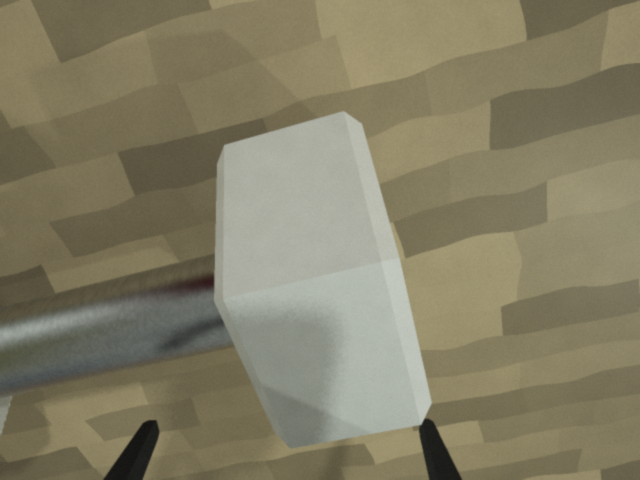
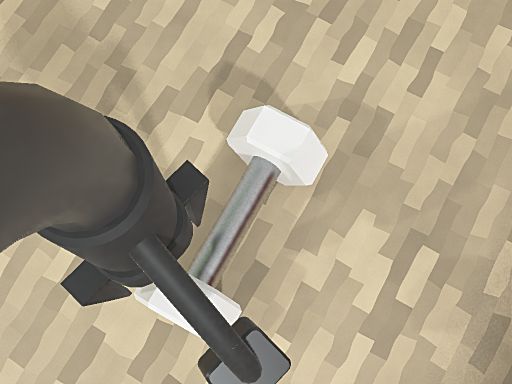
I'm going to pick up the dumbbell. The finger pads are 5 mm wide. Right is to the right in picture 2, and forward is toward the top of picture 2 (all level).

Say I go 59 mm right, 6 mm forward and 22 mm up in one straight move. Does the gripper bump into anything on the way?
Yes.
